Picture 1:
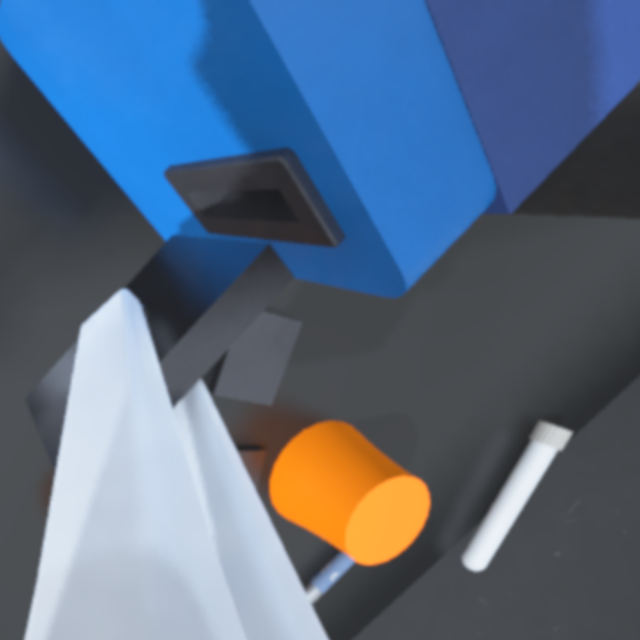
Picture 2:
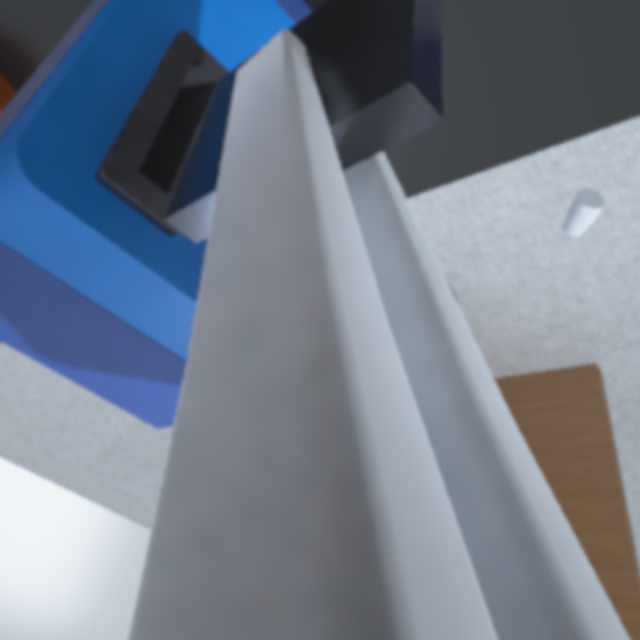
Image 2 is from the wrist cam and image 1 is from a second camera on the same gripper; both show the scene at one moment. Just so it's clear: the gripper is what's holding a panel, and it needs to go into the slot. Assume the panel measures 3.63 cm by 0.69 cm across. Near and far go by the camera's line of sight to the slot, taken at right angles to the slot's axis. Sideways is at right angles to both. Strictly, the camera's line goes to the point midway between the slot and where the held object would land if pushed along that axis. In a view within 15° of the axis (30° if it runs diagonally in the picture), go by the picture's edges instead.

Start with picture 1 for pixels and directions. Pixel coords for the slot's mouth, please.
x=235, y=205

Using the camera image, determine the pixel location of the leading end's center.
x=224, y=251

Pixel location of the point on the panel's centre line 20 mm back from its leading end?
x=147, y=336

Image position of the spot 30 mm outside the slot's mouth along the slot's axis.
x=134, y=314

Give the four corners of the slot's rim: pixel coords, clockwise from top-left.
x=186, y=192, x=278, y=189, x=300, y=222, x=205, y=217

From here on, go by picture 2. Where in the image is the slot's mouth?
x=182, y=120

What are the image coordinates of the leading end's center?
x=208, y=153

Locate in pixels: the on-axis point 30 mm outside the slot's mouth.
x=287, y=49

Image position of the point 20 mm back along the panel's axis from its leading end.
x=289, y=103

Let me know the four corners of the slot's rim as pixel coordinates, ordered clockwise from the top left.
x=195, y=58, x=218, y=80, x=167, y=194, x=137, y=171

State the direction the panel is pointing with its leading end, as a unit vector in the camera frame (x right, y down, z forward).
[-0.71, 0.38, 0.59]

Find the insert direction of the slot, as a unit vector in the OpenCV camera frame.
[-0.72, 0.37, 0.59]

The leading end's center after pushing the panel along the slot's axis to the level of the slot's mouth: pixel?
x=165, y=179

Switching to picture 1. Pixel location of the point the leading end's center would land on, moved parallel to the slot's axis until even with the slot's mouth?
x=275, y=197

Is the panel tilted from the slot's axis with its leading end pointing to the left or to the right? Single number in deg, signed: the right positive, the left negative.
-1

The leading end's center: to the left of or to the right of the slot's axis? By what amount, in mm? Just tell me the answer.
4 mm right

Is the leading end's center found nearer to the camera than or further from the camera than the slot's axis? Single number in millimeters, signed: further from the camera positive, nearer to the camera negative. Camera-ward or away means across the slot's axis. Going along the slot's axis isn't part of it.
-15

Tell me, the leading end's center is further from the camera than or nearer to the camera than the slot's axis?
Nearer

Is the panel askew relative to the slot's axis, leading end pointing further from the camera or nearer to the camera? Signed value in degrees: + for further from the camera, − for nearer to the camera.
0

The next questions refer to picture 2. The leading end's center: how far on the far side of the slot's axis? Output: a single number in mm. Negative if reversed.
-14

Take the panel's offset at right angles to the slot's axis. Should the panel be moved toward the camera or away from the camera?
away from the camera
